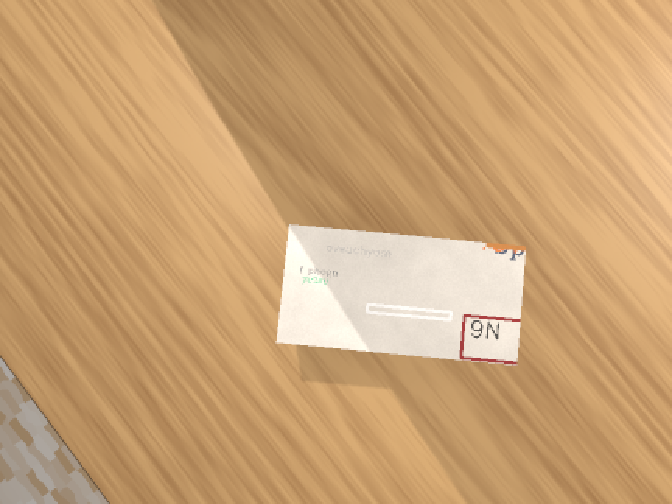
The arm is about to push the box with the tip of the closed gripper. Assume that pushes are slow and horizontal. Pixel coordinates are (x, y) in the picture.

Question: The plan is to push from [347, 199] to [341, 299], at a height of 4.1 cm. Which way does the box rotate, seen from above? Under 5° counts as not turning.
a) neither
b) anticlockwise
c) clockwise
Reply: b
